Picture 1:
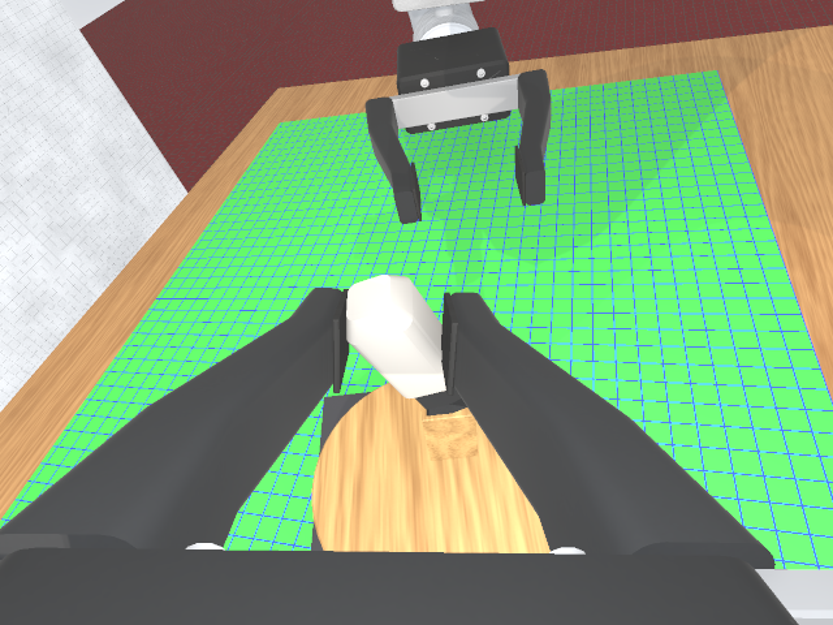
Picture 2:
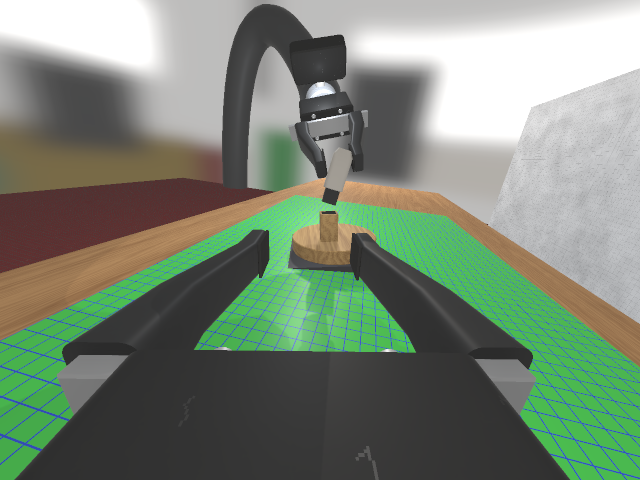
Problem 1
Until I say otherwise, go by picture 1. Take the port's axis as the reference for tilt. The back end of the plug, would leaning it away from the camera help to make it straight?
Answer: Yes
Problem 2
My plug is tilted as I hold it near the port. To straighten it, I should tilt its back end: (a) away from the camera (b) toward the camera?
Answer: a
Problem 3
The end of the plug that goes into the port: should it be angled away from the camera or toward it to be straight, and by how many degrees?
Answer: Toward the camera, 5°
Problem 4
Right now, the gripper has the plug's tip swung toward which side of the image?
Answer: Right
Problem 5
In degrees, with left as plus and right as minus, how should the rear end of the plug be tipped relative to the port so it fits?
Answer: -17°
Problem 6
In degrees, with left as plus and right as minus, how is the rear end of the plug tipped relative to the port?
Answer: +17°
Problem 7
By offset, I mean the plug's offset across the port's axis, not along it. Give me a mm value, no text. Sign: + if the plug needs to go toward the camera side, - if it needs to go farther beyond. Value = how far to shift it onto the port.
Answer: -2.5
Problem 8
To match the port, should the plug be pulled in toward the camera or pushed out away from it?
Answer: Pushed out
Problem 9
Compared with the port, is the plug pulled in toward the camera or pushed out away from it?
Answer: Pulled in
